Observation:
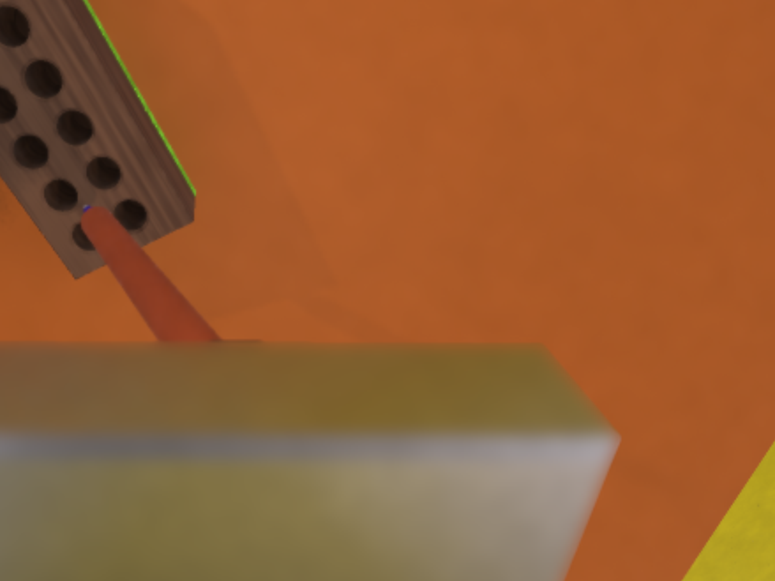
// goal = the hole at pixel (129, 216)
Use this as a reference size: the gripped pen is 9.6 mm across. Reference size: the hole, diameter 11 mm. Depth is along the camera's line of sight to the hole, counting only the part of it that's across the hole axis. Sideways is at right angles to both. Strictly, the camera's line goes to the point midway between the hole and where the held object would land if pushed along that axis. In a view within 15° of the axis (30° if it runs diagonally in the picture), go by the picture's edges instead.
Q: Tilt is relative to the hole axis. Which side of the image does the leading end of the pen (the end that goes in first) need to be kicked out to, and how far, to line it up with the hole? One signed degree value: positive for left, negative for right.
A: -20°

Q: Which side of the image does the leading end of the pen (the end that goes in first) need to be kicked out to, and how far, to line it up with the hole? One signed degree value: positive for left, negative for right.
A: -20°

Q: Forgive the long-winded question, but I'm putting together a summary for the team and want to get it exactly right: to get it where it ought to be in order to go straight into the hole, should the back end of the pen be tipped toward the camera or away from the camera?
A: Away

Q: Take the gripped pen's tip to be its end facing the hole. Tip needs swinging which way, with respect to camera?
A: Toward the camera.

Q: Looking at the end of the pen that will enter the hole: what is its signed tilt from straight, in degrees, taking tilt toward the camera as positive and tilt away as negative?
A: -14°

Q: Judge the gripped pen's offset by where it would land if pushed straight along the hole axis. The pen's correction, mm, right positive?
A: 14 mm
